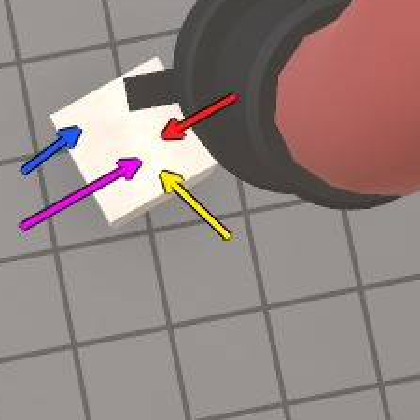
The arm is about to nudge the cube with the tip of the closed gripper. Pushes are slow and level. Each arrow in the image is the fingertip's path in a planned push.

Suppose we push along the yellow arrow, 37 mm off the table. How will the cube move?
It slides along with almost no turn.
